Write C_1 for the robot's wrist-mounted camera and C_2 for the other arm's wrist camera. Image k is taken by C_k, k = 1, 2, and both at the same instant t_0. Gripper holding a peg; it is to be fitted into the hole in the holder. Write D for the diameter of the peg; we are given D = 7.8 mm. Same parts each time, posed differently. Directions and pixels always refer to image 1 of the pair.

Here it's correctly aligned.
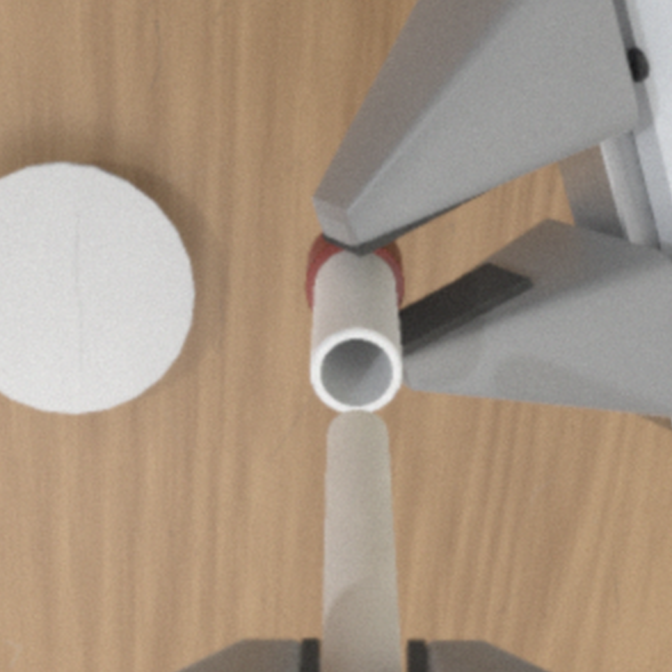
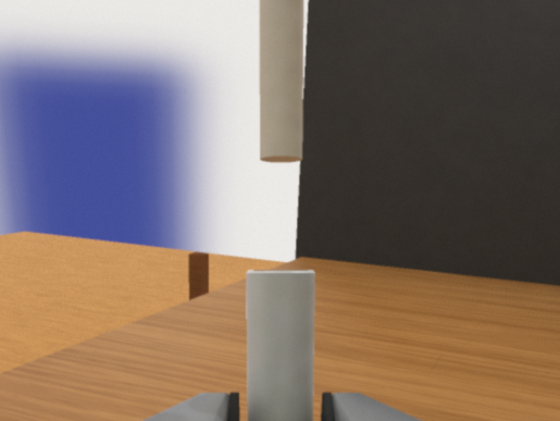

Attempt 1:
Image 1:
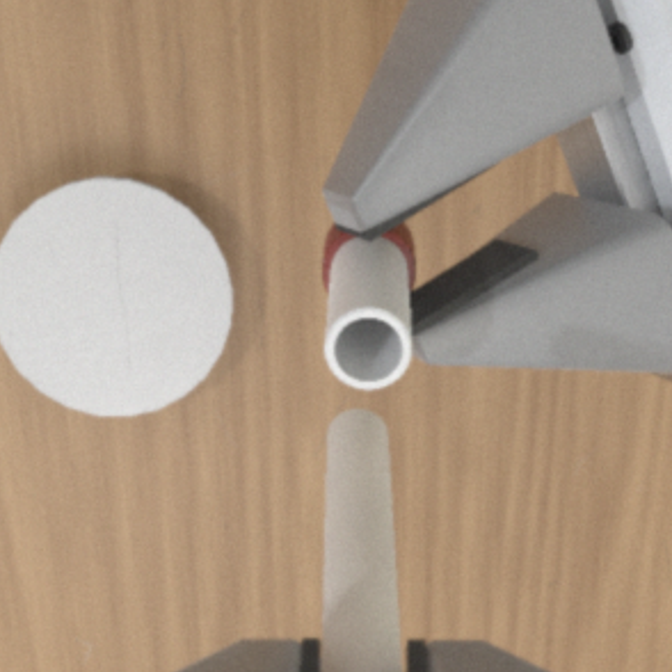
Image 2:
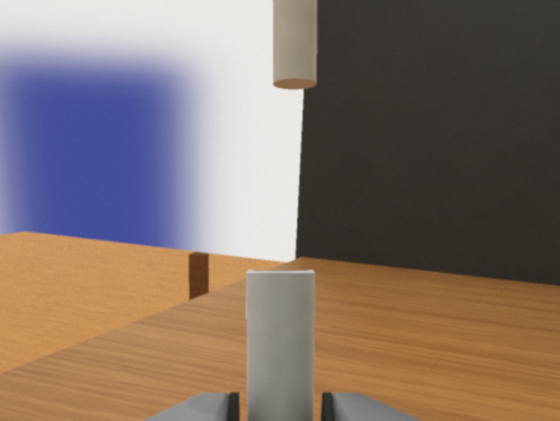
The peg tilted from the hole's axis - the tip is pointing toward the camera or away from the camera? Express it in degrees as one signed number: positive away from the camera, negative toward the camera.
0

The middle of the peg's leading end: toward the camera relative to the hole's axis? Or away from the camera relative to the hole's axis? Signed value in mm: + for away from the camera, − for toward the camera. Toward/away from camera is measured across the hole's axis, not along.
-2.0

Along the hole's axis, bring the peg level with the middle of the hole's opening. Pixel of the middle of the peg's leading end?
x=359, y=337

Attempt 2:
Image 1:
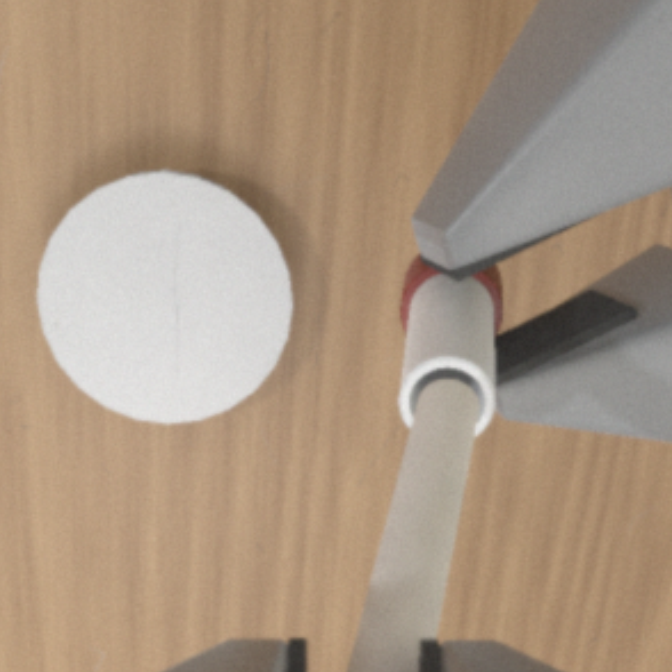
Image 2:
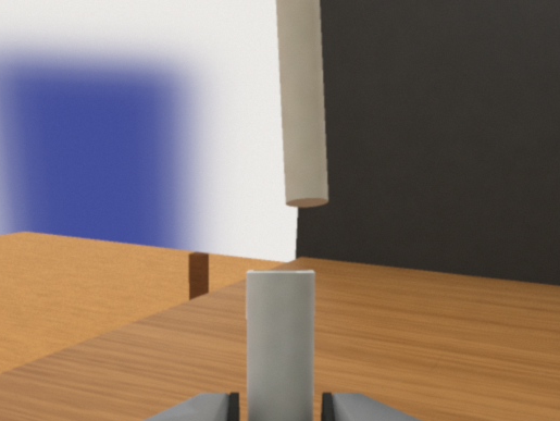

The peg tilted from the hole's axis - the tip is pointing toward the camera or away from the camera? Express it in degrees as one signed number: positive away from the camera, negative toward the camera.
-5

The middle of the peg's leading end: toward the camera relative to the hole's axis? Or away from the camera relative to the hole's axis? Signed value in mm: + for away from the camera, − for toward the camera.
-5.1

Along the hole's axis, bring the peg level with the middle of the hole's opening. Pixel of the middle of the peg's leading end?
x=450, y=367

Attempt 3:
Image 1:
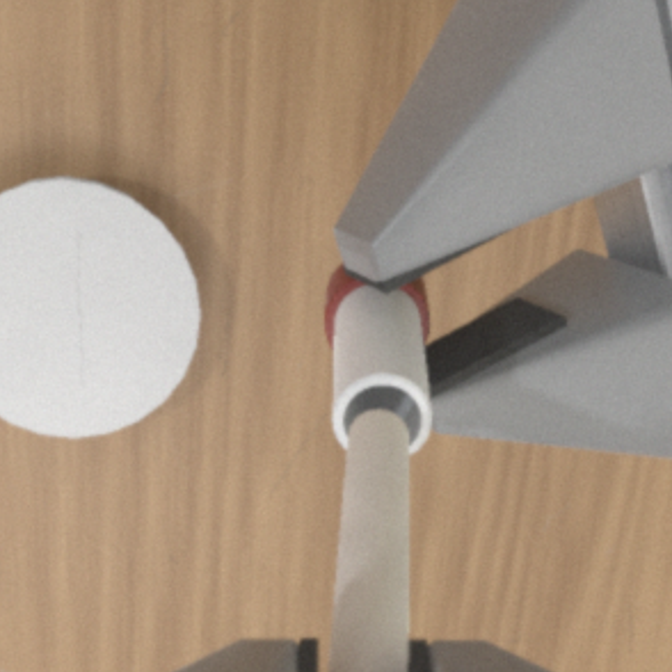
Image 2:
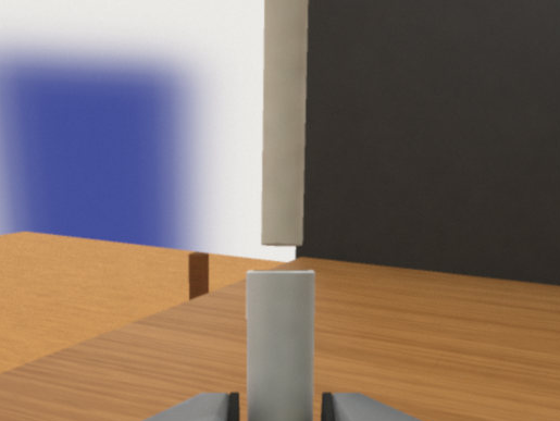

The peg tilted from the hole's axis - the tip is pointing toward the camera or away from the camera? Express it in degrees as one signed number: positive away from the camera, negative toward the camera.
0

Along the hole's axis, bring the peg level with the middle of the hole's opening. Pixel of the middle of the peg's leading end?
x=377, y=421

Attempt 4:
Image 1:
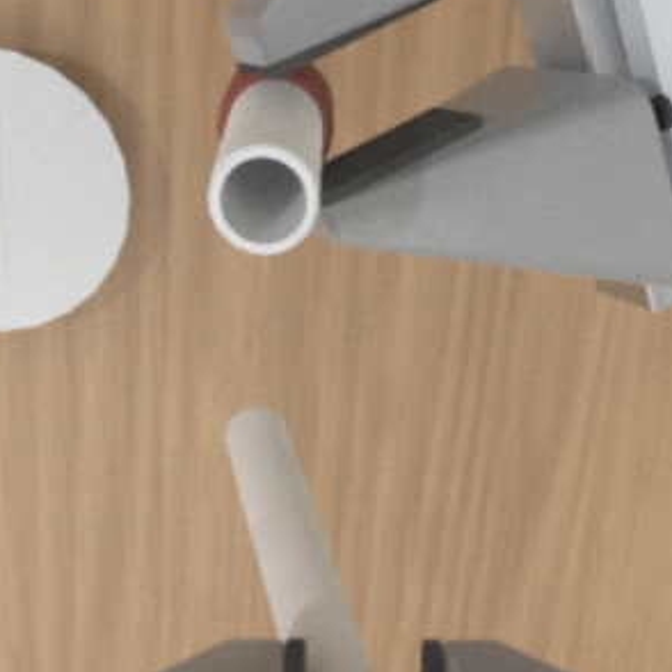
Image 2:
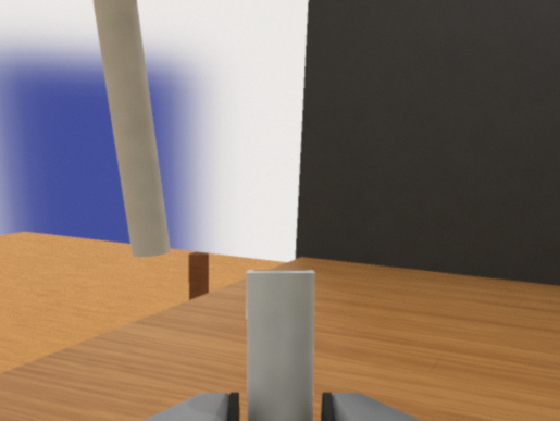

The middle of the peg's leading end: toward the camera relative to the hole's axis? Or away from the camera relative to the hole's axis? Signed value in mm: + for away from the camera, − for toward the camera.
28.5

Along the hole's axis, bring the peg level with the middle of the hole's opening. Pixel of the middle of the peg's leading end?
x=257, y=423

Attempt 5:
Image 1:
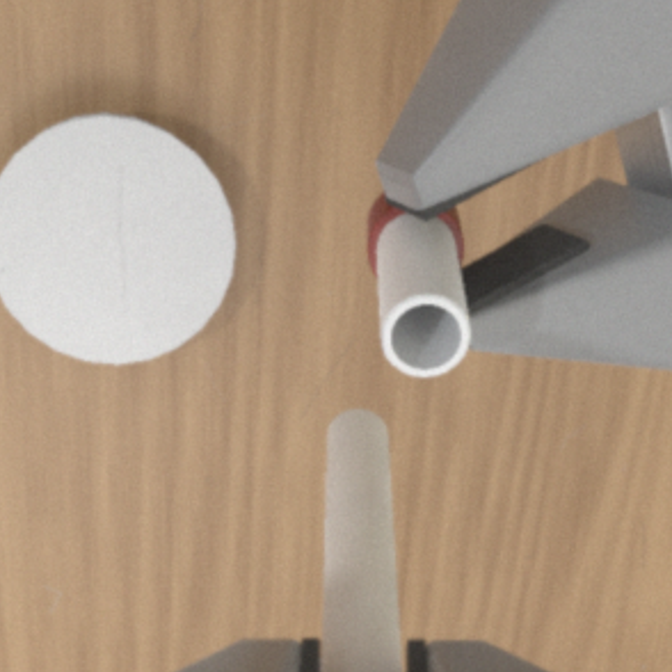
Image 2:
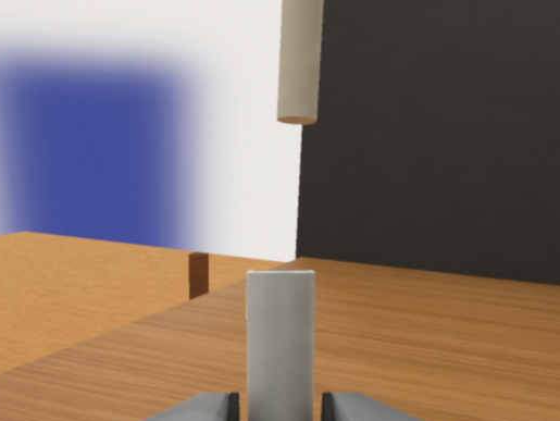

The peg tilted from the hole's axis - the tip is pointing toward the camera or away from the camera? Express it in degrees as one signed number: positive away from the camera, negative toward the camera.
3

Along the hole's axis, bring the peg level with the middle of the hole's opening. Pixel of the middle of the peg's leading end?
x=355, y=339
